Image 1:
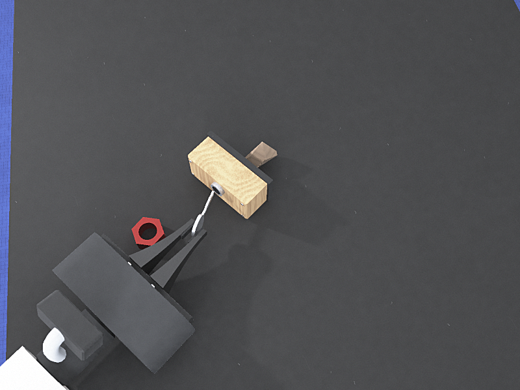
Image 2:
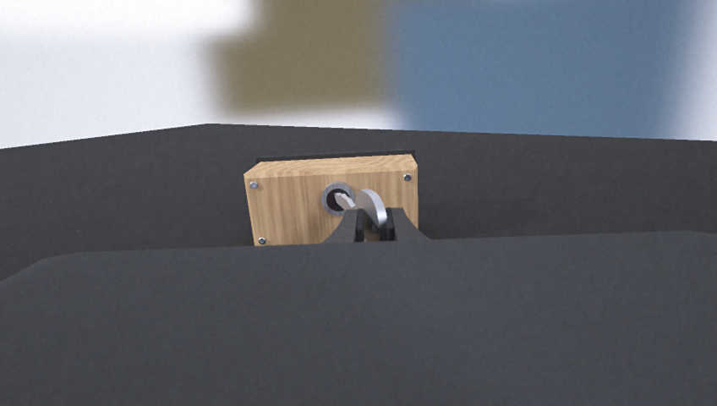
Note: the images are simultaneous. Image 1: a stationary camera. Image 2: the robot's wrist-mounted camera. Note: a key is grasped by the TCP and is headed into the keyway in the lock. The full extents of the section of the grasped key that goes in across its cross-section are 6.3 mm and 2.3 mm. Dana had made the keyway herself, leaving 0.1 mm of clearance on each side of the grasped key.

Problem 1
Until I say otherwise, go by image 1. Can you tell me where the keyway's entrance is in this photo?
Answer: (216, 190)
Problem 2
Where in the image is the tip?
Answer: (213, 191)
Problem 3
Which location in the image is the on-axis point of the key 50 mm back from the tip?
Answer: (195, 230)
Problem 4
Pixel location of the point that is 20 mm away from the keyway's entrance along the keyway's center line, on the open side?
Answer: (203, 202)
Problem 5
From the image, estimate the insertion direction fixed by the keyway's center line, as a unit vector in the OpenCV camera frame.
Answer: [0.67, -0.67, 0.33]
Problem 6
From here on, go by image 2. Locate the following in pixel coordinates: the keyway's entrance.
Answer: (338, 200)
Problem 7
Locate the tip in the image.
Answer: (336, 194)
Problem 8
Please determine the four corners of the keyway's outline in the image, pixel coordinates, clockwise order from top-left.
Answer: (335, 194), (340, 193), (341, 205), (336, 206)
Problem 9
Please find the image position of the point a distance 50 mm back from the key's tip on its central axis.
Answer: (375, 227)
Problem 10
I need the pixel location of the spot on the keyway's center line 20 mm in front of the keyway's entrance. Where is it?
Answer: (334, 212)
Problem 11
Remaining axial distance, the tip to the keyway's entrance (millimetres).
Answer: 4.2 mm
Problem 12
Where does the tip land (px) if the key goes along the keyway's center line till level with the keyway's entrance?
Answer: (337, 192)
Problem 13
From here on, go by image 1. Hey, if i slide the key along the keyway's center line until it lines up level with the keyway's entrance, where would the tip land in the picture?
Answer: (215, 188)
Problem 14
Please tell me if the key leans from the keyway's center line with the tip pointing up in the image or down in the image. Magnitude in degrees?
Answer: up, 21°
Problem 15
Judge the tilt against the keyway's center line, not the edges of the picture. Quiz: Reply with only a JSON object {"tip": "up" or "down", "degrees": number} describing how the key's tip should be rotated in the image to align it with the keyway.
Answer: {"tip": "down", "degrees": 21}
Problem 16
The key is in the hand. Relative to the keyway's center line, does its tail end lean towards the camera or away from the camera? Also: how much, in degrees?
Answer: towards, 8°
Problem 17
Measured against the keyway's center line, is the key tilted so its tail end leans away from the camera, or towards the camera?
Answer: towards
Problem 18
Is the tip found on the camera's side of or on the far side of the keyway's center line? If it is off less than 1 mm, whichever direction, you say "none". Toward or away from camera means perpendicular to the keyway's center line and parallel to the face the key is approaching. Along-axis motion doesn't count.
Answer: camera's side
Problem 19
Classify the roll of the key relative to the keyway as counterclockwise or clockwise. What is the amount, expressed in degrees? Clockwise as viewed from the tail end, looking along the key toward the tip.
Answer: clockwise, 1°
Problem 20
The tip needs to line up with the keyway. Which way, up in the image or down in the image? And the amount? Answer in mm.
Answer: down, 1.4 mm
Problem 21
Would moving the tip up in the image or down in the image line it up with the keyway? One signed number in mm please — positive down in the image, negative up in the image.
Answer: 1.4
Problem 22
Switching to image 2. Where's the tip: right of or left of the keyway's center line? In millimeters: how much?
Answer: left, 1.3 mm
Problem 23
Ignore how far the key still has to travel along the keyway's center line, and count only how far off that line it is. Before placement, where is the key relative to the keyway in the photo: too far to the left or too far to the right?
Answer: It's too far to the left.
